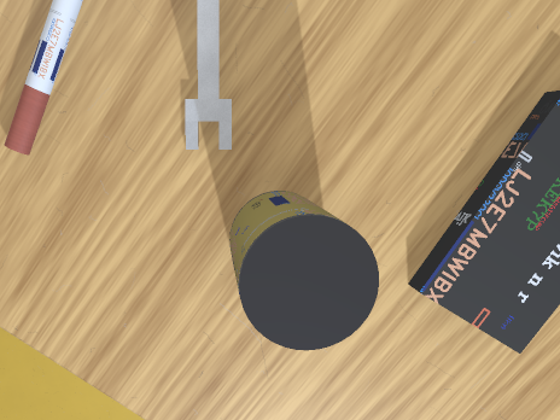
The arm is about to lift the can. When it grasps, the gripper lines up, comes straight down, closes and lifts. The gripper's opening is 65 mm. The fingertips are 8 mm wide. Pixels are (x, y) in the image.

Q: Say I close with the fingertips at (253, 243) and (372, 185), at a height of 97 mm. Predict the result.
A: A finger hits the can on the way in.
